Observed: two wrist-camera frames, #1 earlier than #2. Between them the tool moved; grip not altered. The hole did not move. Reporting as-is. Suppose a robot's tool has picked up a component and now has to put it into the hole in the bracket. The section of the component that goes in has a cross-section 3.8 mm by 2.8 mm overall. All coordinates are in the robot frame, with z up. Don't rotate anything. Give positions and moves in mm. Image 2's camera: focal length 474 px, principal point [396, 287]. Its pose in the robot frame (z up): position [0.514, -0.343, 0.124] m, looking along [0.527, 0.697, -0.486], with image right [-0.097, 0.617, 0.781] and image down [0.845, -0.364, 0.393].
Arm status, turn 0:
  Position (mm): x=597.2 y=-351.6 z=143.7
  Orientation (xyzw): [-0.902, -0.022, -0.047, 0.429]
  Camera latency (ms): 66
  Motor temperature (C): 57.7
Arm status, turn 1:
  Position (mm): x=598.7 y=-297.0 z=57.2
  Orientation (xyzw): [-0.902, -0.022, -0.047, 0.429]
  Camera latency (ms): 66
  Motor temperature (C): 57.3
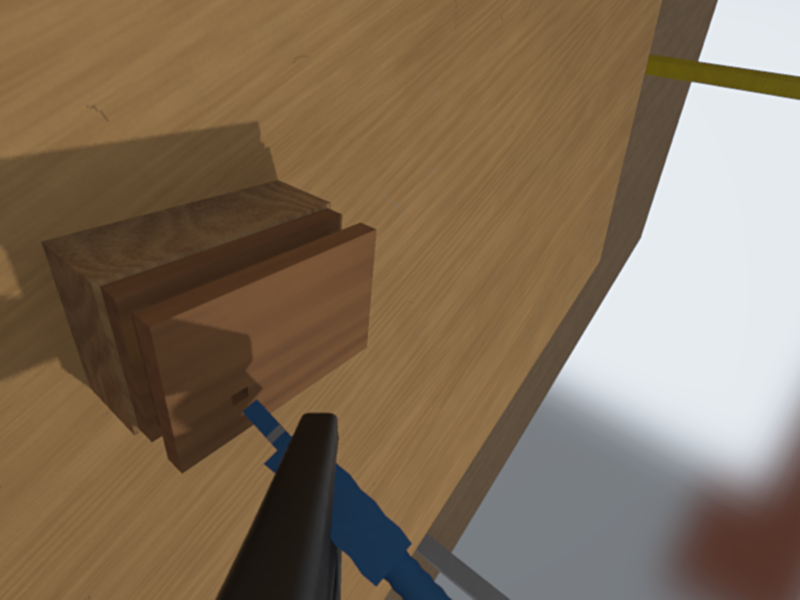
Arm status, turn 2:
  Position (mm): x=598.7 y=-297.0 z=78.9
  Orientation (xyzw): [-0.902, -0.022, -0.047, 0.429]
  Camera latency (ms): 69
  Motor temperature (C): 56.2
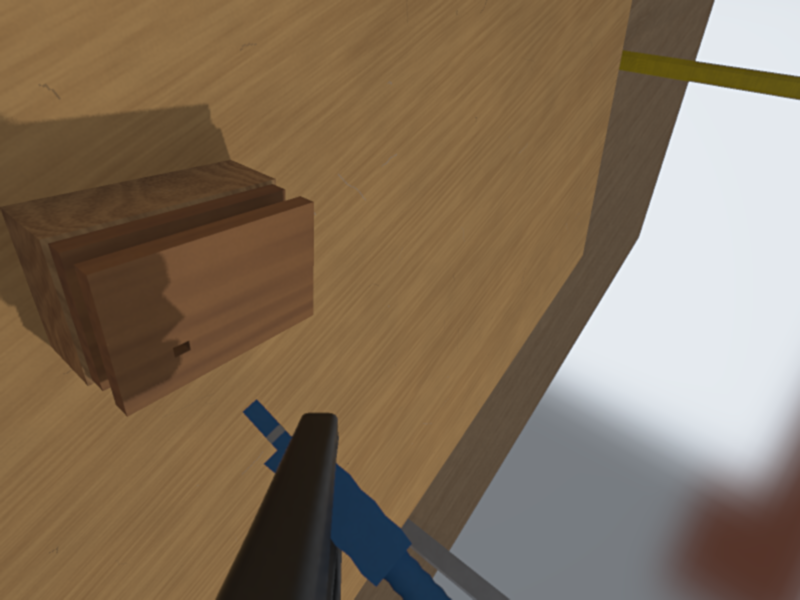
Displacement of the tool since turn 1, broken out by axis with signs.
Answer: x=0.0 y=0.0 z=21.7
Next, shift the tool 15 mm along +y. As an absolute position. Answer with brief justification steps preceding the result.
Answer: Now at x=598.7 y=-297.0 z=78.9
Move by x=0.0 y=15.0 z=0.0
x: 598.7 + 0.0 = 598.7
y: -297.0 + 15.0 = -282.0
z: 78.9 + 0.0 = 78.9
Final answer: x=598.7 y=-282.0 z=78.9
